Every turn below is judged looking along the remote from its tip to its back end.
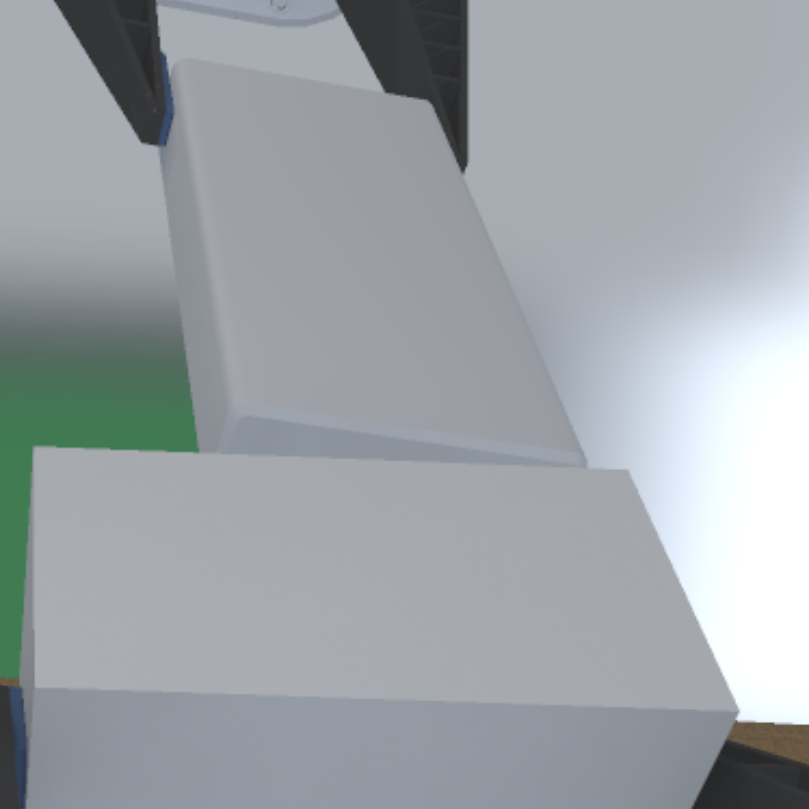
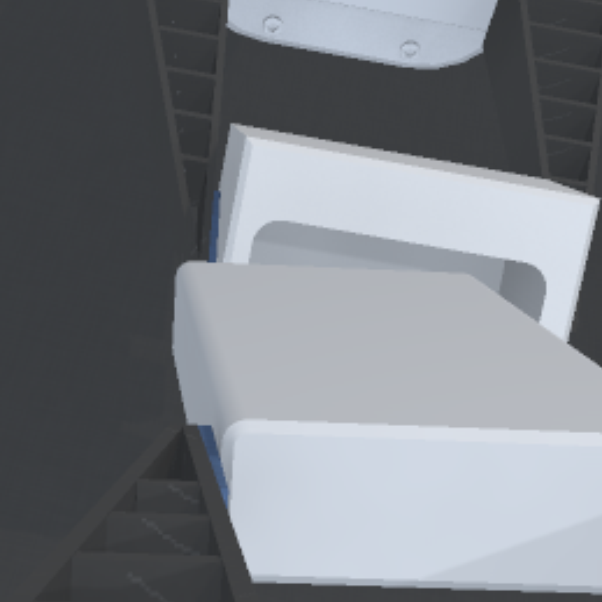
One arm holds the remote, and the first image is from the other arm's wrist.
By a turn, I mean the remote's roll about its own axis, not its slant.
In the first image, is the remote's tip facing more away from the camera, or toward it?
Toward
